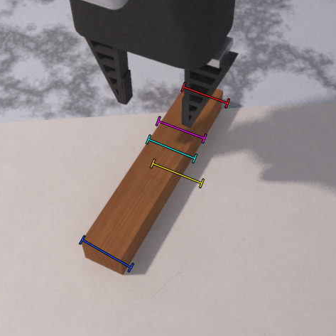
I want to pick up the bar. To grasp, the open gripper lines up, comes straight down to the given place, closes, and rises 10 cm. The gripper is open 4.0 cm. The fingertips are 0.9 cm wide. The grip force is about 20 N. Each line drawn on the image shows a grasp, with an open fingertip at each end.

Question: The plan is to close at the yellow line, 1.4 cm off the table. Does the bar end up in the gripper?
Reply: No.
